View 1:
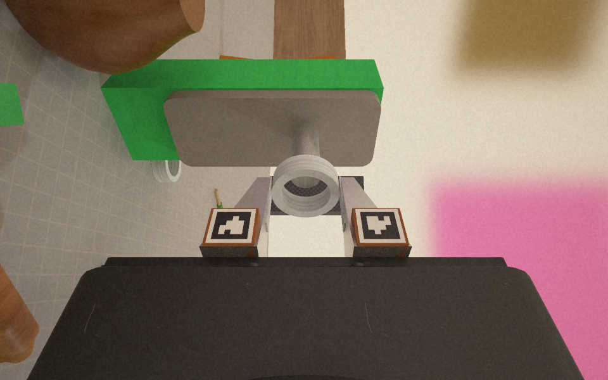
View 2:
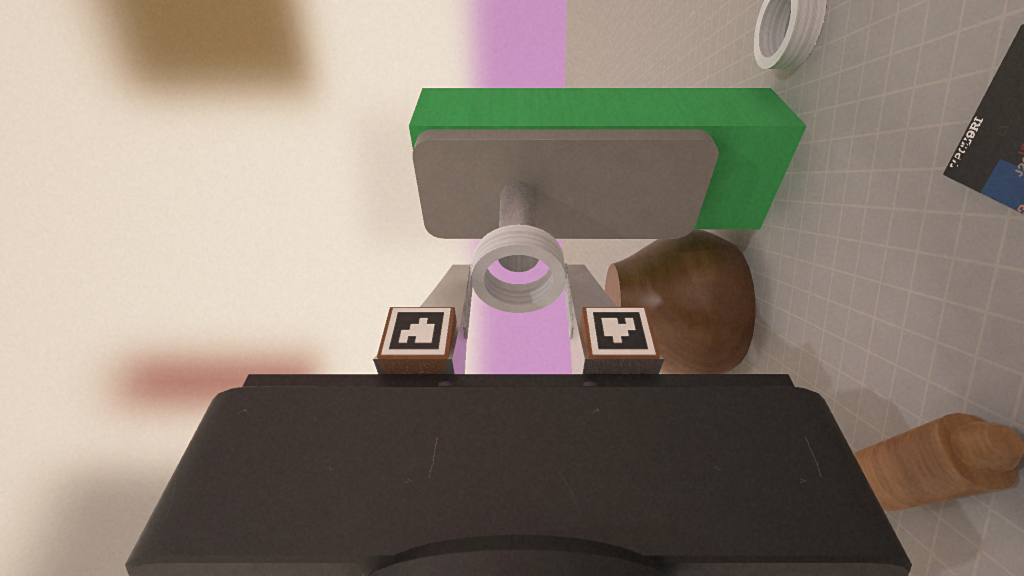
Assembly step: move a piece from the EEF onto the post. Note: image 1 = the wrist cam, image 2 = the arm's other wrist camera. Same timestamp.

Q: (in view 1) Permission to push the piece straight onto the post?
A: Yes. It's lined up and straight, so slide it straight on.
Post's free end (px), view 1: [305, 177]
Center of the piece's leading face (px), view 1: [305, 179]
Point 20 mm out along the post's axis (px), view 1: [305, 208]
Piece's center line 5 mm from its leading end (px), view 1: [305, 187]
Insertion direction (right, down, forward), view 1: [0.00, -0.70, 0.71]
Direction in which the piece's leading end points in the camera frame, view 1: [0.00, -0.70, 0.71]
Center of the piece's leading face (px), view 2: [518, 260]
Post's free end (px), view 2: [518, 256]
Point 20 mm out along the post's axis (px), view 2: [518, 299]
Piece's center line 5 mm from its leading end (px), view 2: [518, 270]
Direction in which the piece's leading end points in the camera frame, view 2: [0.00, -0.70, 0.71]
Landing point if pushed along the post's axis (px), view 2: [518, 256]
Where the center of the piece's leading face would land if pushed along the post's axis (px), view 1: [305, 177]
